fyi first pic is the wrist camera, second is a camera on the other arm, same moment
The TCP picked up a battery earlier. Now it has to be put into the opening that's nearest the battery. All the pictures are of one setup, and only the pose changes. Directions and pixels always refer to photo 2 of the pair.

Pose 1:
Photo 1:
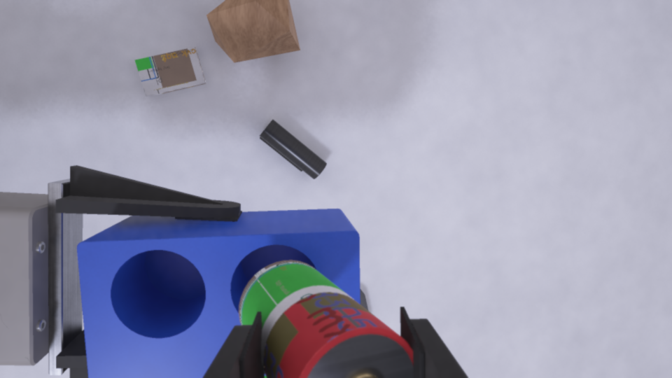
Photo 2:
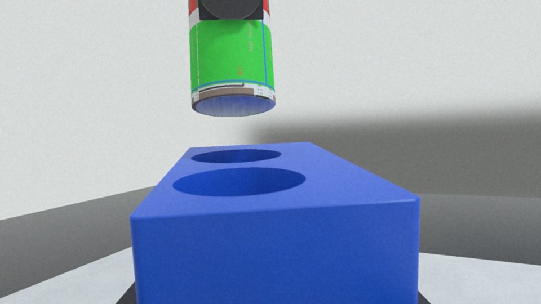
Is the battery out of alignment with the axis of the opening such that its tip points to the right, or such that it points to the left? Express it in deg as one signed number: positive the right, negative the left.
0
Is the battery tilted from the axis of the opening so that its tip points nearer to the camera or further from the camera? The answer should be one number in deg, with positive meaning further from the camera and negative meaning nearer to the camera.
-16

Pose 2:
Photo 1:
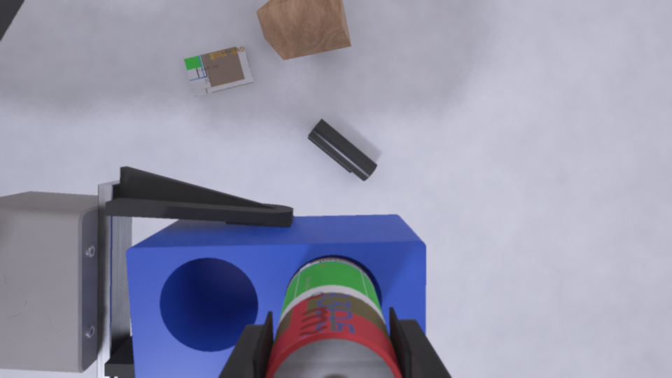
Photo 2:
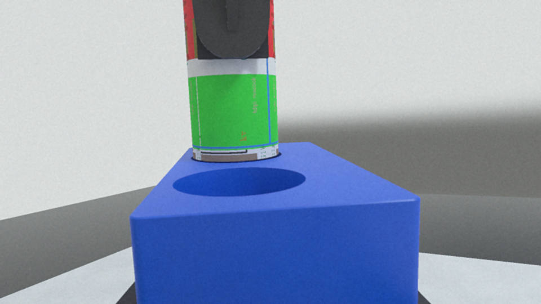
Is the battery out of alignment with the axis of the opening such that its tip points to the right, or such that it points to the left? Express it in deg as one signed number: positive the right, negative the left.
0
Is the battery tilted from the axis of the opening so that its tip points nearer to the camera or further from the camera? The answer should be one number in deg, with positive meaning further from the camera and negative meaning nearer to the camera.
0

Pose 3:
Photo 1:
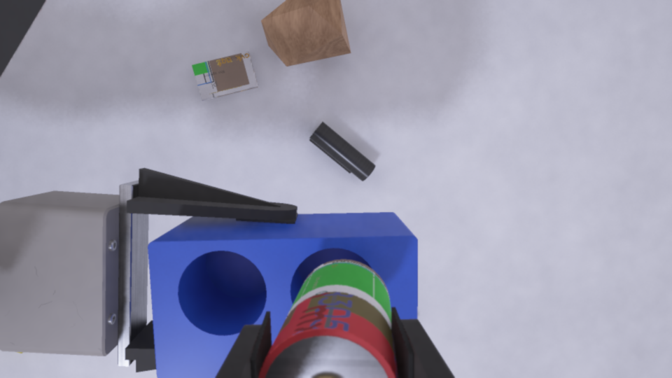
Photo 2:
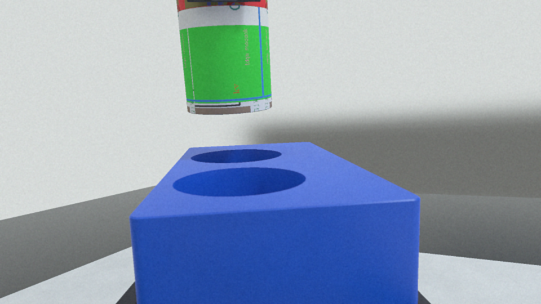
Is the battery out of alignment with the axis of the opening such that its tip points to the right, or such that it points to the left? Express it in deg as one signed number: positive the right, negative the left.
+1
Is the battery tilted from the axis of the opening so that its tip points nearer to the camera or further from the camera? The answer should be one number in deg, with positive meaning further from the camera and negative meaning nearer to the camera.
+6
